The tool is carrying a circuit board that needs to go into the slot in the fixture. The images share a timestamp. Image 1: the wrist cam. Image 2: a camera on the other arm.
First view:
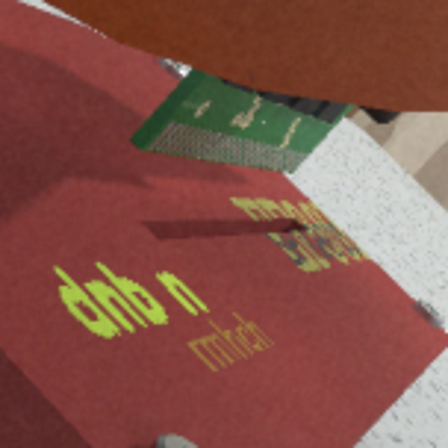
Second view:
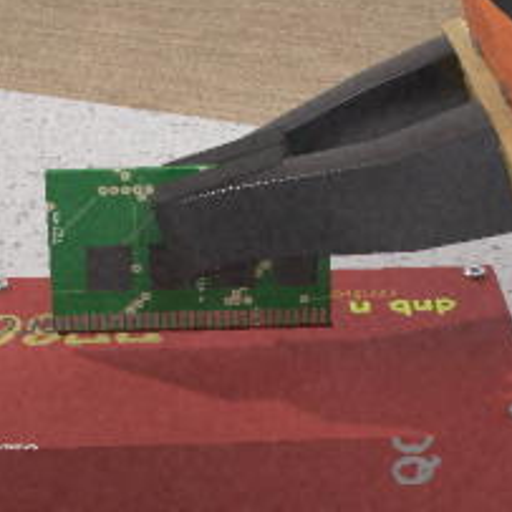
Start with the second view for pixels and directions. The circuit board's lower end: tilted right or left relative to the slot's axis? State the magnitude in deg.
0 deg

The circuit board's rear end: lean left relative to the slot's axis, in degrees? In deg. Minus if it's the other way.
0

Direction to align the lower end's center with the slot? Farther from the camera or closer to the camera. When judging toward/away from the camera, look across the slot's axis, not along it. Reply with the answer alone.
Farther

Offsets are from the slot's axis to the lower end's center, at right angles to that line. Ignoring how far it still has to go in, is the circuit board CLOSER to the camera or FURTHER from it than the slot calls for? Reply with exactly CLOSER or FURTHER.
CLOSER

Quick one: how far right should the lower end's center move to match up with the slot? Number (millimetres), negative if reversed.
+1
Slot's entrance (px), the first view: (241, 226)
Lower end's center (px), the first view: (227, 160)
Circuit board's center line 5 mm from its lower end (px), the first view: (254, 130)
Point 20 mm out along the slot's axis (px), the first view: (352, 103)
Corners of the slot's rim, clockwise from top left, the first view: (139, 220), (295, 218), (307, 230), (158, 239)
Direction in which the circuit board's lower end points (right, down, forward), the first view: [-0.67, 0.74, 0.09]
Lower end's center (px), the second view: (193, 325)
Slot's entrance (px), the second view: (196, 328)
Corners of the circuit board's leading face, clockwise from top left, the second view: (59, 327), (326, 319), (326, 323), (58, 331)
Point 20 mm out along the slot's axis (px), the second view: (193, 248)
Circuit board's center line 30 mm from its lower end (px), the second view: (189, 202)
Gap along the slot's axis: 5 mm
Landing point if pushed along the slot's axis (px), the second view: (193, 344)
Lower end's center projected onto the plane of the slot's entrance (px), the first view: (202, 188)
